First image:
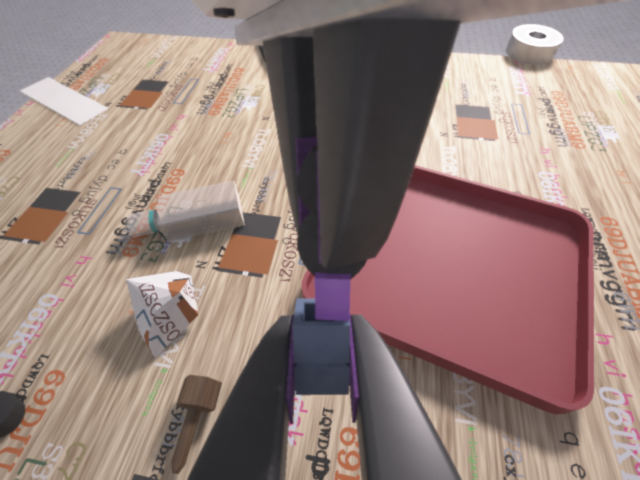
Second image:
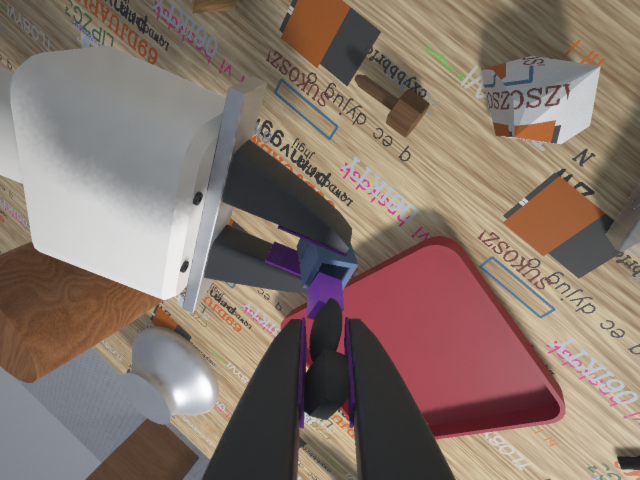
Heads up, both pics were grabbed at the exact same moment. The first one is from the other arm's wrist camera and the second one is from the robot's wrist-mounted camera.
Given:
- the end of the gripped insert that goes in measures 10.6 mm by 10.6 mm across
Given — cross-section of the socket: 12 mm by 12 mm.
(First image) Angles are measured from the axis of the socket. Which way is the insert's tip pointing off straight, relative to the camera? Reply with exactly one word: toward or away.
away
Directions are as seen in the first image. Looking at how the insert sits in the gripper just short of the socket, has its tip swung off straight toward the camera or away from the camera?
Its tip has swung 9.8° away from the camera.
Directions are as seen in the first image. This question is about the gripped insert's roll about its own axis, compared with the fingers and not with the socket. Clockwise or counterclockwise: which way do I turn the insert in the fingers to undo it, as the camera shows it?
counterclockwise
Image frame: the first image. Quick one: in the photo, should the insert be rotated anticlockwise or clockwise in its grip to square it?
It should be rotated anticlockwise in its grip.
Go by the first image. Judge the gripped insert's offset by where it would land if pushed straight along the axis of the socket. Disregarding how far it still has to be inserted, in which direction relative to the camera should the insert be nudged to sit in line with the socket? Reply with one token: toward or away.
away
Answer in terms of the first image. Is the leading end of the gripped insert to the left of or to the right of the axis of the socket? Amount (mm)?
4.0 mm right
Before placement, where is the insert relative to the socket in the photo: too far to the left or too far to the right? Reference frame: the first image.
It's too far to the right.
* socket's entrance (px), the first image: (321, 311)
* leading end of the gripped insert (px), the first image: (333, 309)
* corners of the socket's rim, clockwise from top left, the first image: (304, 302), (338, 302), (340, 320), (302, 320)
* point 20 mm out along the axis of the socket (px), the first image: (320, 254)
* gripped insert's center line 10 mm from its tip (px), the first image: (333, 284)
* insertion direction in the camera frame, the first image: [0.01, 0.95, 0.31]
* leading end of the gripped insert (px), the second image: (324, 284)
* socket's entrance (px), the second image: (330, 276)
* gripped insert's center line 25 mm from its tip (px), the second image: (325, 333)
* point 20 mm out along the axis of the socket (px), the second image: (340, 315)
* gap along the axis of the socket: 1.1 mm
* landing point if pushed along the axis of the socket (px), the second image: (324, 282)
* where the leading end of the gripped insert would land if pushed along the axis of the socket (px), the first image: (333, 312)
